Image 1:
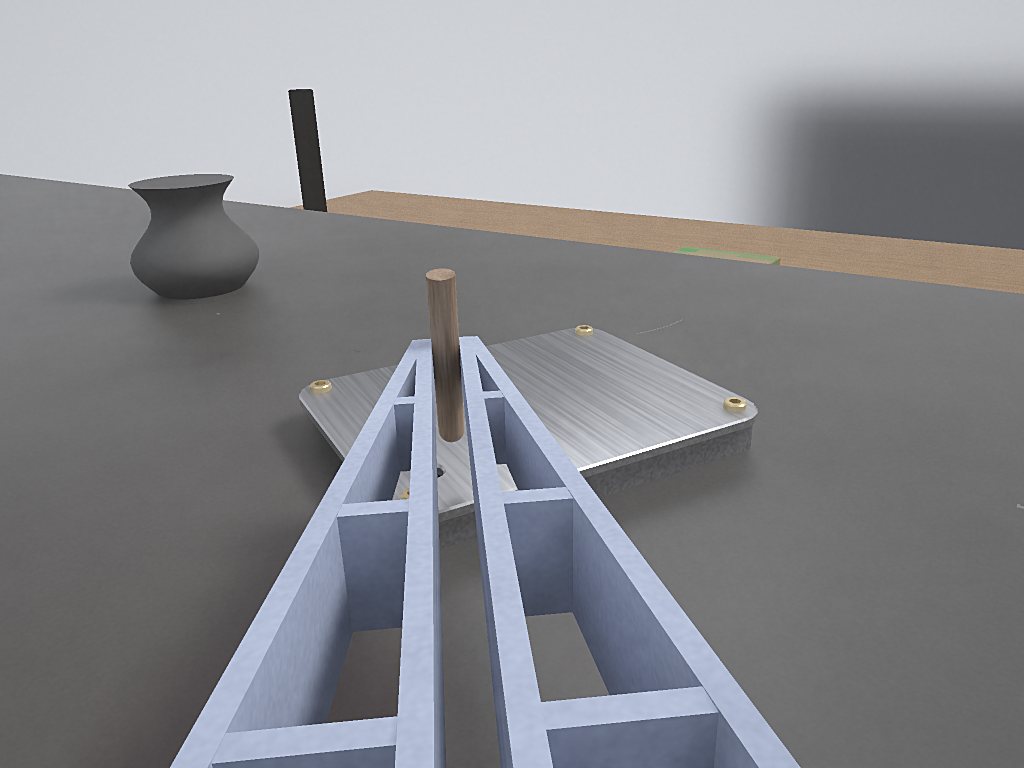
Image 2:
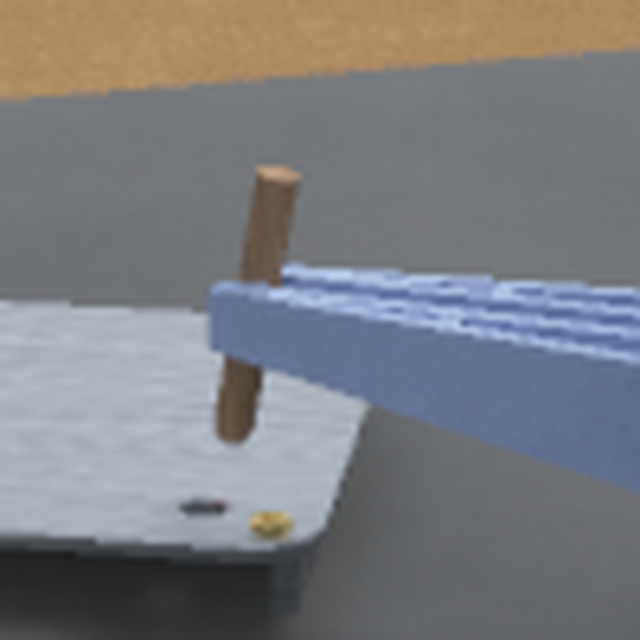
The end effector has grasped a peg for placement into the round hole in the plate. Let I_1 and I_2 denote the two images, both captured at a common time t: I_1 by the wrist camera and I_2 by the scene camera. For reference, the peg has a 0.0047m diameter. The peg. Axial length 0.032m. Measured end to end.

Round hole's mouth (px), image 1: (429, 471)
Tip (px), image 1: (452, 439)
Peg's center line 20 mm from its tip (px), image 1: (445, 341)
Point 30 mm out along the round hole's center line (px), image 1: (416, 313)
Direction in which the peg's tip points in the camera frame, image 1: [0.02, 0.85, 0.52]
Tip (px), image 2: (230, 442)
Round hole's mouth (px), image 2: (204, 506)
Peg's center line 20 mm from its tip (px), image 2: (259, 277)
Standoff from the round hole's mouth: 6.2 mm
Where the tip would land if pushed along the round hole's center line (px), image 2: (228, 495)
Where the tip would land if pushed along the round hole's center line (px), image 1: (454, 470)
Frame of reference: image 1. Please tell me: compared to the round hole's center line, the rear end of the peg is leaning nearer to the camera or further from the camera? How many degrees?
9° nearer
